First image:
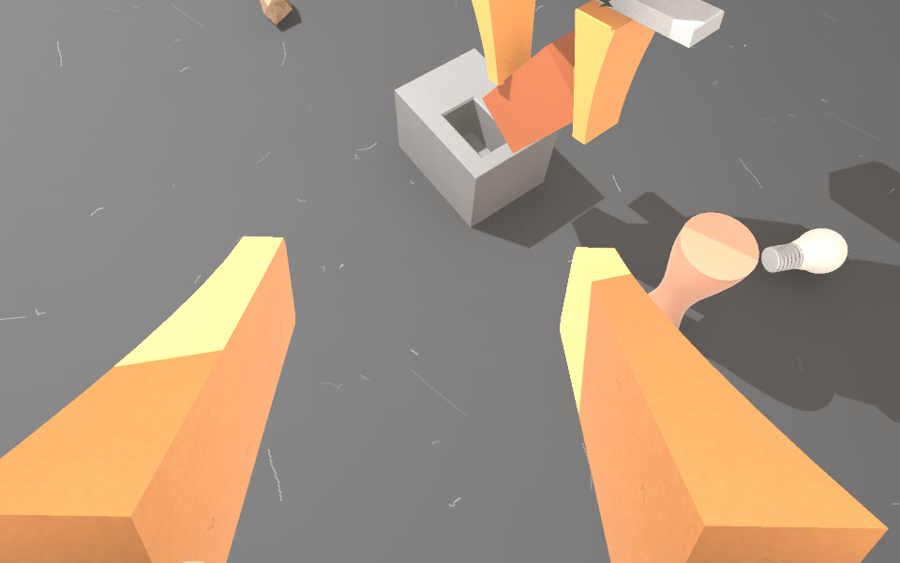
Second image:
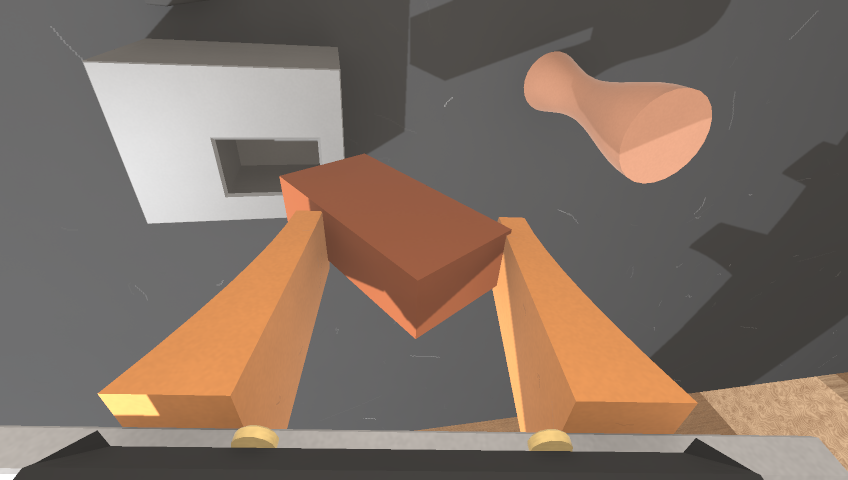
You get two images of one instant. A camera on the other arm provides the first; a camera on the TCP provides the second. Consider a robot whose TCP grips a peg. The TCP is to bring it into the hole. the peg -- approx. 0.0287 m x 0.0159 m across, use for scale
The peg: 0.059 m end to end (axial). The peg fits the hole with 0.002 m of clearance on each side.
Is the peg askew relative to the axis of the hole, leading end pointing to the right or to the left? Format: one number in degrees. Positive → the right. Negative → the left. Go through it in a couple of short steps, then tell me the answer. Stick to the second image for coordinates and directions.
Leading end at (327, 187)
50 mm back along its center line: (438, 263)
If it were straight, that would be at (327, 297)
The difference has a component of 107.1 px to the right
At about 4.42 px/mm, that's 107.1 / 4.42 = 24.2 mm
Its back end leans asin(24.2 / 50) = 29° that way, so its leading end points to the left
Answer: -29

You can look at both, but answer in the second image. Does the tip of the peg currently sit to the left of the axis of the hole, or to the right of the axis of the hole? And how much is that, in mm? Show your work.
Leading end at (327, 187), hole at (271, 167)
Gap along the axis ≈ 21.6 mm
Pushed straight in, it lands at (327, 160)
Its miss has a component of 54.4 px to the right
Scale that way ≈ 2.99 px/mm
Offset = 54.4 / 2.99 = 18.2 mm
Answer: right, 18.2 mm

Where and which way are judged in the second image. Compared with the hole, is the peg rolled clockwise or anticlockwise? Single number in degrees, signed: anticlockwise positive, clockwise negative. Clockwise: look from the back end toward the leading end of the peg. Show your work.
Across its leading end, its midline runs from (283, 201) to (365, 176)
Matched to the hole, that would run from (283, 200) to (365, 177)
So it's rolled about 1° anticlockwise
Answer: +1

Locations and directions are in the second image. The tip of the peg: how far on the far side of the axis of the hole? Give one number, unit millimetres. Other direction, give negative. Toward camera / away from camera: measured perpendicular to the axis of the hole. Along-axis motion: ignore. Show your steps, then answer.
The second image: leading end at (327, 187), hole at (271, 167)
The first image: leading end at (510, 118), hole at (477, 126)
Let g be the gap along the axis, d the offset away from the second image's camera, and s the offset to the right in the second image
s ≈ 18.2 mm
In the second image it looks 0.6 mm out along the axis: 0.43 g + 0.89 d - 0.13 s = 0.6
In the first image it looks 4.9 mm out along the axis: 0.66 g - 0.36 d - 0.66 s = 4.9
Solving: g = 21.7 mm, d = -7.2 mm
Answer: -7.2
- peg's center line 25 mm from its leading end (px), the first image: (536, 101)
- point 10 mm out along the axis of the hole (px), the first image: (479, 112)
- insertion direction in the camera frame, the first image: [-0.03, 0.44, 0.90]
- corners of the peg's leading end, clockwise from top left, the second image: (279, 175), (364, 153), (366, 197), (288, 224)
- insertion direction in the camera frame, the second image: [-0.20, -0.56, 0.80]
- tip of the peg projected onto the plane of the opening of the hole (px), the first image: (505, 148)
